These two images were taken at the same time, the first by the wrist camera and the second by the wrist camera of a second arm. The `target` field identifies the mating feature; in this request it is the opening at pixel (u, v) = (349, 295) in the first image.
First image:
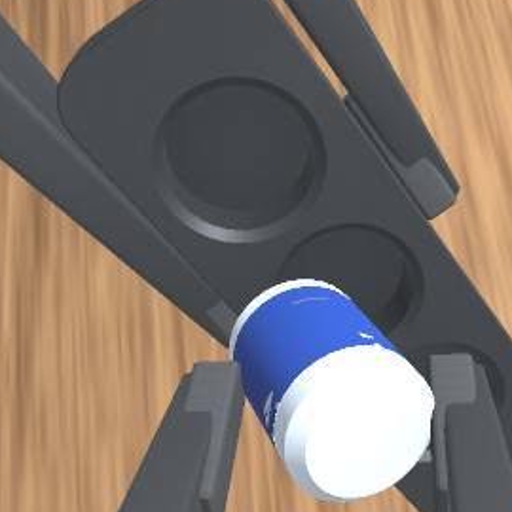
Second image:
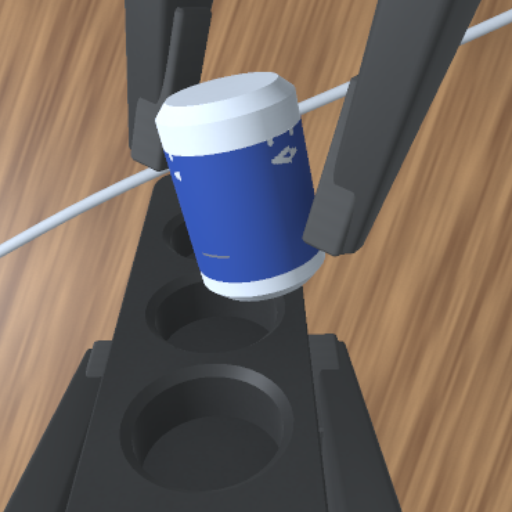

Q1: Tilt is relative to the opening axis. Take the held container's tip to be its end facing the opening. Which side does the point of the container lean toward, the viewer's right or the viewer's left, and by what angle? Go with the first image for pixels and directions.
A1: The viewer's left, 12°
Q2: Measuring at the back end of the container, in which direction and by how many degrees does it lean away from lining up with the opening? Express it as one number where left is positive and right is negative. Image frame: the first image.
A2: -12°
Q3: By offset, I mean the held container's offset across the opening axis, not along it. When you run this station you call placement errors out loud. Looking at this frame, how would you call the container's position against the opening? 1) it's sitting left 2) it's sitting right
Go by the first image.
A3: 1
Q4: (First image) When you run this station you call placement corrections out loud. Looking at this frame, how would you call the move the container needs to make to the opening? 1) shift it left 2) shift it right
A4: 2
